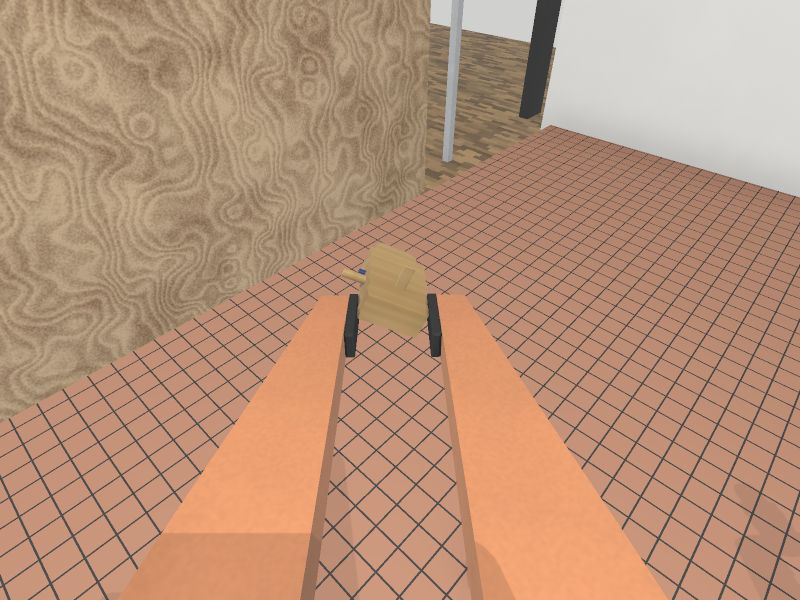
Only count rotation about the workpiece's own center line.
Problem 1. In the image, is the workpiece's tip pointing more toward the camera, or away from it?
Away

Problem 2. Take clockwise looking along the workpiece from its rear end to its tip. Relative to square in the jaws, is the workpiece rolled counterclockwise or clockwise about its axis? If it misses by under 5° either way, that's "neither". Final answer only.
Clockwise
